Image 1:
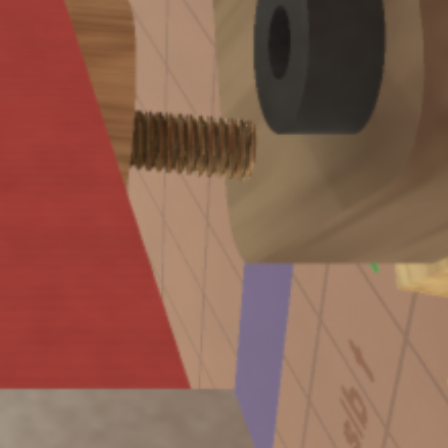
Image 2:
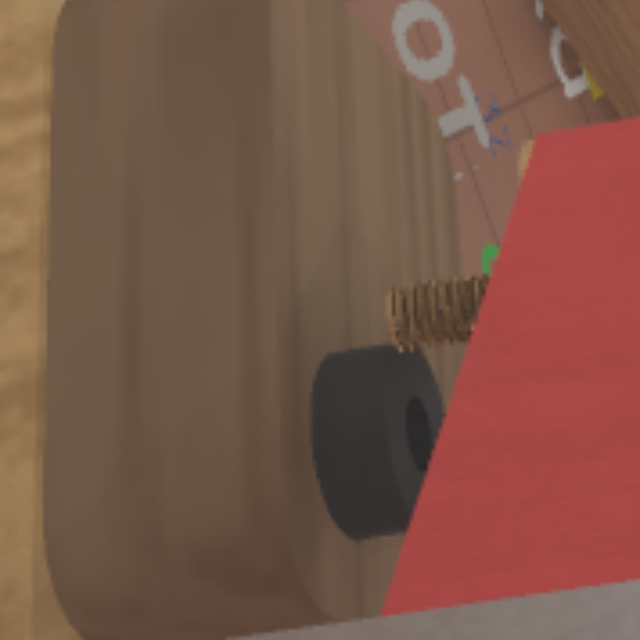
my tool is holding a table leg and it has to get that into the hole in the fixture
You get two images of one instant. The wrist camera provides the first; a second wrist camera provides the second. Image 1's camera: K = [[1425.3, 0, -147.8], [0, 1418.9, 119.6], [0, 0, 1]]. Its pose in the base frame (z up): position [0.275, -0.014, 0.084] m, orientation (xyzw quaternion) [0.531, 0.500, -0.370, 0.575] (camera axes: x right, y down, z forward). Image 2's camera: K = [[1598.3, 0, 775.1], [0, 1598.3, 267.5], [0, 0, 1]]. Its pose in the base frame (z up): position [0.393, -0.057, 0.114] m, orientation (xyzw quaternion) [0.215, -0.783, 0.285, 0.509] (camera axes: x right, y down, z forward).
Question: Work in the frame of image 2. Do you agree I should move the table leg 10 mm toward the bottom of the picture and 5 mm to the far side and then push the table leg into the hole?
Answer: Not yet. Tilt the table leg's rear end 5 degrees to the near side, pivoting on its tip. Then make that move, and guide it straight in.
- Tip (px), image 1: (248, 150)
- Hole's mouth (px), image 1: (279, 42)
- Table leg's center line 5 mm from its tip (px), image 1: (196, 145)
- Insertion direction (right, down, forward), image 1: [1.00, 0.00, 0.00]
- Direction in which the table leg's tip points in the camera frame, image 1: [1.00, 0.09, -0.03]
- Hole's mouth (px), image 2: (419, 434)
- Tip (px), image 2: (395, 319)
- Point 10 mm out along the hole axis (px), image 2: (528, 417)
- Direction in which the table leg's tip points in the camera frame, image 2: [-0.99, 0.13, -0.01]
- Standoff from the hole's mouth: 1 mm
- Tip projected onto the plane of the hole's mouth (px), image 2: (382, 321)
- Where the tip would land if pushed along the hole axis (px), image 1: (260, 150)
